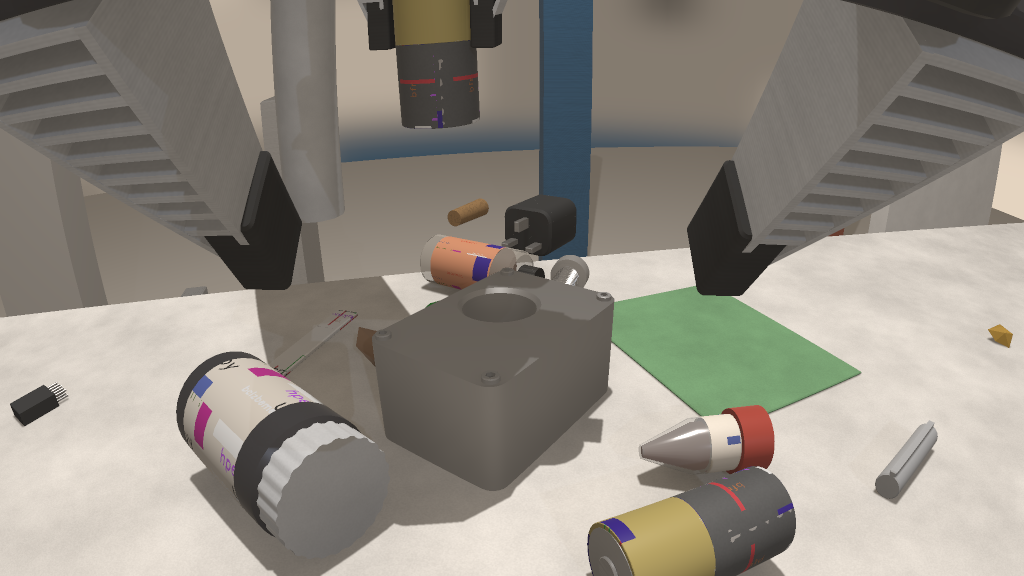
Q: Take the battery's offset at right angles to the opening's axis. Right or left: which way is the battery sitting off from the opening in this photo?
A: left
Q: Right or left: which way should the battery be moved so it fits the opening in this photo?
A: right
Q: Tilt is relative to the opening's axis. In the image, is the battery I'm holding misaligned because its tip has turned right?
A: Yes
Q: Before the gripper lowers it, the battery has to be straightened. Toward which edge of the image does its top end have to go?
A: Right
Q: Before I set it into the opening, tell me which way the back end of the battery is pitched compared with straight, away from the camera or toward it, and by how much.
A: Toward the camera by 3.4°
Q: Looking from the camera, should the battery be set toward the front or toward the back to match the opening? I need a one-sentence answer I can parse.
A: It should be set toward the front.
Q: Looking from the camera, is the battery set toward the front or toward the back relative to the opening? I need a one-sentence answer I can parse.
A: It is set toward the back.
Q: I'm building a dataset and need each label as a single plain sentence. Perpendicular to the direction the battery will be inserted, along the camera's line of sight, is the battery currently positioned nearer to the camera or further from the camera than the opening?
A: It is positioned further from the camera.
